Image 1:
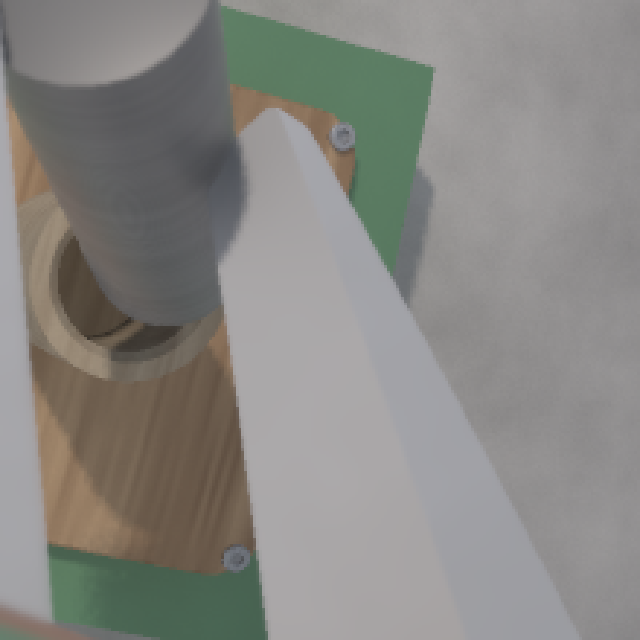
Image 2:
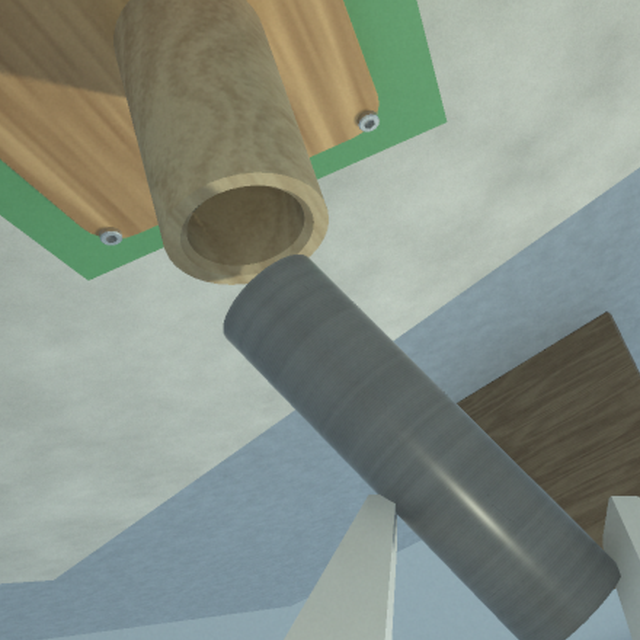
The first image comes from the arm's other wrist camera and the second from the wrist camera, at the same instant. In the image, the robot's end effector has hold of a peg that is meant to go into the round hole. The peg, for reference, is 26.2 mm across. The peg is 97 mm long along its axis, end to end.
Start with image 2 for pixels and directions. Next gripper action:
Tilt the peg's rear end 26° to the left and 7° nearer to the camera, pivoting on its tip. Move the peg 6.0 mm nearer to the camera. Then push it straight in.

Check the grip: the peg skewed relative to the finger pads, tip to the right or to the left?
left
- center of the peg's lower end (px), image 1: [169, 251]
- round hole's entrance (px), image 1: [132, 279]
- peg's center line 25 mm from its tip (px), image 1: [155, 202]
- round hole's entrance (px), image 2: [249, 234]
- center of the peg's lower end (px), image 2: [269, 299]
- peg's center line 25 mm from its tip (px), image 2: [344, 375]
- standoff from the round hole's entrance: 14.0 mm
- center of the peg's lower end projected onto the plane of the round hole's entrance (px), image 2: [254, 250]
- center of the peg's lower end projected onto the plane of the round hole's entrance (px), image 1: [148, 250]

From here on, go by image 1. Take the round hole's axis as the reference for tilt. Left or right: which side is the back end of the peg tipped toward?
Left

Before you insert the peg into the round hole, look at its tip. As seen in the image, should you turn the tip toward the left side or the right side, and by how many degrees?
The left side, 19 degrees
